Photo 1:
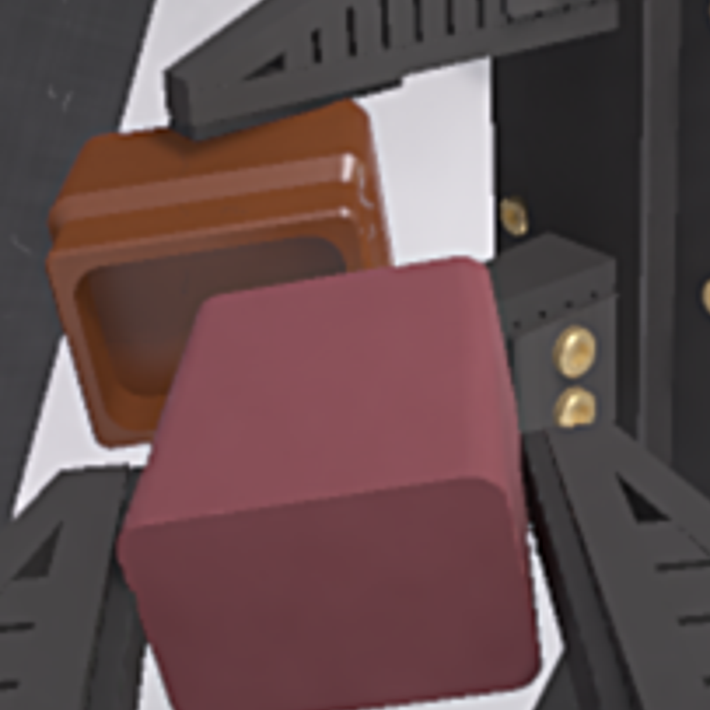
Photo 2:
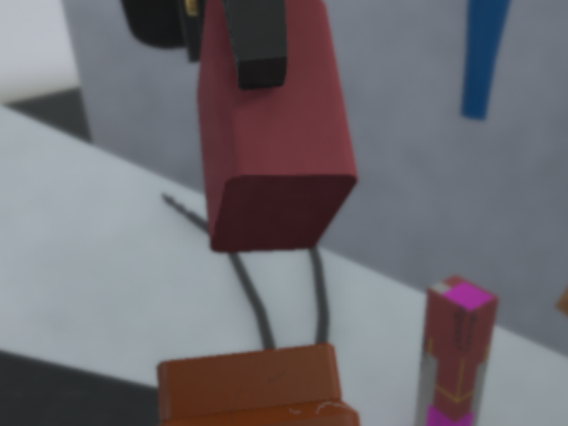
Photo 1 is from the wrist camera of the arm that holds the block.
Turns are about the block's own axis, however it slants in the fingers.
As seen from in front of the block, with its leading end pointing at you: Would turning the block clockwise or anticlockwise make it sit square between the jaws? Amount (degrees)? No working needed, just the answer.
anticlockwise, 9.2°
